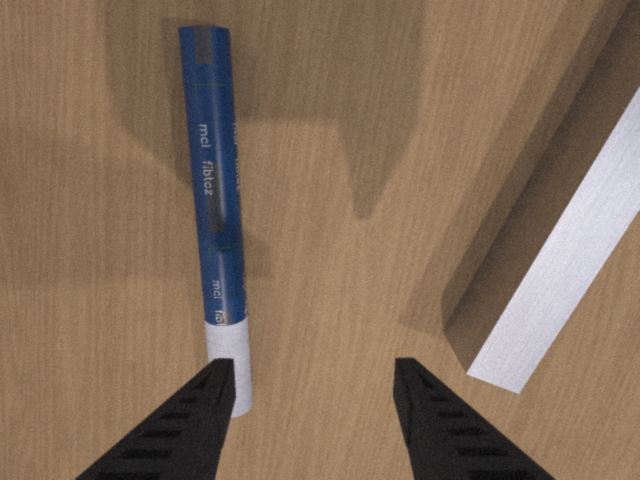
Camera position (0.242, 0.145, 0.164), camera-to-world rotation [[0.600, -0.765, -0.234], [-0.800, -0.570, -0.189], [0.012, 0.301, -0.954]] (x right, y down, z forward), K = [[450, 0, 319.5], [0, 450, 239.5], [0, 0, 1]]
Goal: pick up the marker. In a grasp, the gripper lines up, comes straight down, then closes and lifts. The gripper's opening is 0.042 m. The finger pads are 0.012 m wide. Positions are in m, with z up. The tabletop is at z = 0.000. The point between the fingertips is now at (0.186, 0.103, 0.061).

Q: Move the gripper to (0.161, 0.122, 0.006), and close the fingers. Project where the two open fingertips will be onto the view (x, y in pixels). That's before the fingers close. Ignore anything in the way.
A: (182, 312) and (291, 312)

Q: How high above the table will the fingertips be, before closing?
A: 0.006 m

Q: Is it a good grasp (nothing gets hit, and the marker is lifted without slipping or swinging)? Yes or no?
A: Yes

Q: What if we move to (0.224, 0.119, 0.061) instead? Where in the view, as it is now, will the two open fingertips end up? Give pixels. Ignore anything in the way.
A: (265, 231) and (441, 230)

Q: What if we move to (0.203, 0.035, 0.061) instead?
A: (467, 457) and (613, 456)

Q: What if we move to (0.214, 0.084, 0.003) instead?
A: (342, 262) and (452, 262)
